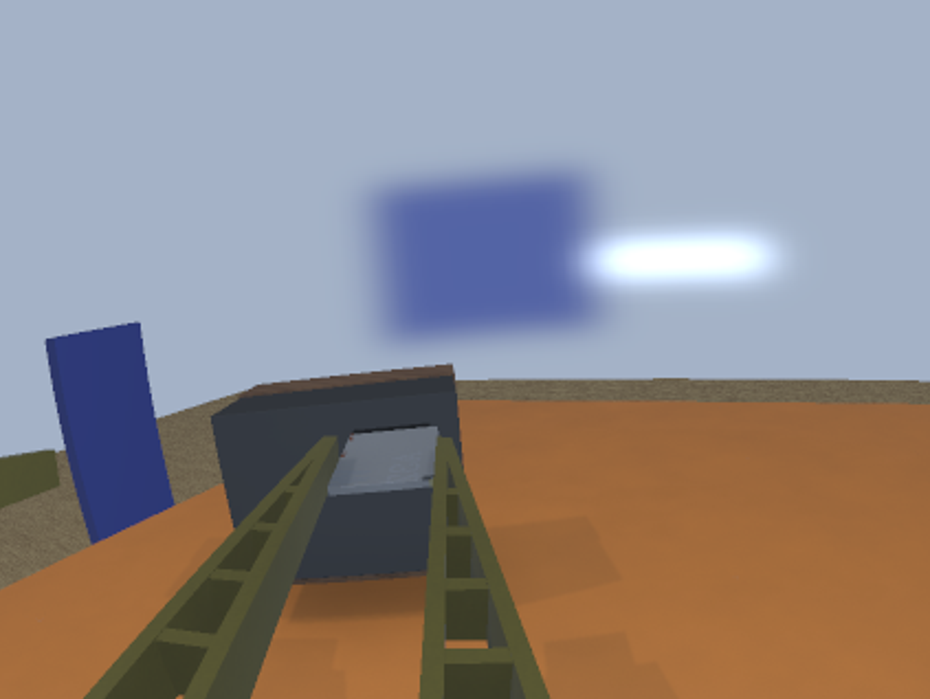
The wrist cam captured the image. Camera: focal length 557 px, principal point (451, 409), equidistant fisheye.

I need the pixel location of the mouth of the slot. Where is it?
(391, 431)

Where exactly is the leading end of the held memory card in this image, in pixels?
(394, 433)

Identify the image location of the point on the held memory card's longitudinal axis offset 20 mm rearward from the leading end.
(386, 464)

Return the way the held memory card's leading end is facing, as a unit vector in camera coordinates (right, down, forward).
[0.00, -0.33, 0.94]

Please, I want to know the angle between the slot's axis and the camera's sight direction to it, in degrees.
15

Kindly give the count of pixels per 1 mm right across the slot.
3.1

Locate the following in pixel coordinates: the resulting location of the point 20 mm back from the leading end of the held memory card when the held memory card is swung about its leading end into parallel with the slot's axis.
(388, 455)

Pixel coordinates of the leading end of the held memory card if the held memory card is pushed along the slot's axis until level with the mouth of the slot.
(399, 410)

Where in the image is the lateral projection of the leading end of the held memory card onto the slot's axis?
(384, 458)

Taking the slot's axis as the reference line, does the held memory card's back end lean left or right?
Left

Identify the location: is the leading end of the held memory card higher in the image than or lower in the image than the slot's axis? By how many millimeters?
7.1 mm higher

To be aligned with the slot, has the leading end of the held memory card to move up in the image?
No

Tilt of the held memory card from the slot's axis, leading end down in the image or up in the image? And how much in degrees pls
7 degrees up

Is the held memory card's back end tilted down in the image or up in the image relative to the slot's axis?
Down

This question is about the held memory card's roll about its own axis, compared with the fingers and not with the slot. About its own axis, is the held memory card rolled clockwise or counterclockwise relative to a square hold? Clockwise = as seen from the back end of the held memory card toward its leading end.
Counterclockwise
